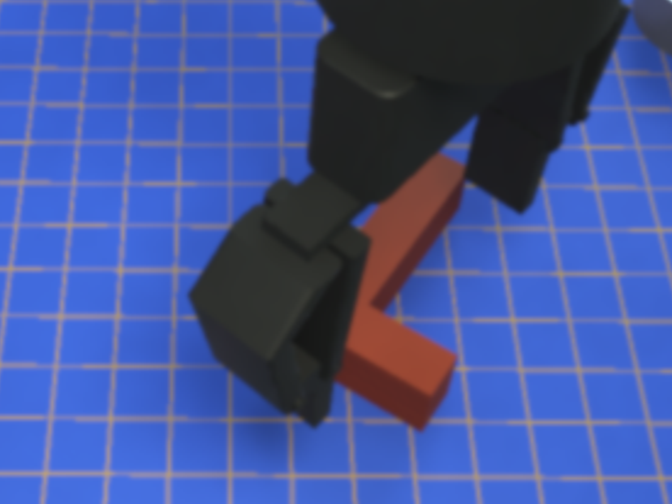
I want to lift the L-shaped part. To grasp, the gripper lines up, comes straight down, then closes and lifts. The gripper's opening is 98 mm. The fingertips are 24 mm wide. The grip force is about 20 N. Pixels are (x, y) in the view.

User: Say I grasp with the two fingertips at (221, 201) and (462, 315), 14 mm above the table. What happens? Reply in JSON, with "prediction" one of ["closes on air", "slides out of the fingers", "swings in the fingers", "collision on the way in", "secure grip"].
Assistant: {"prediction": "secure grip"}
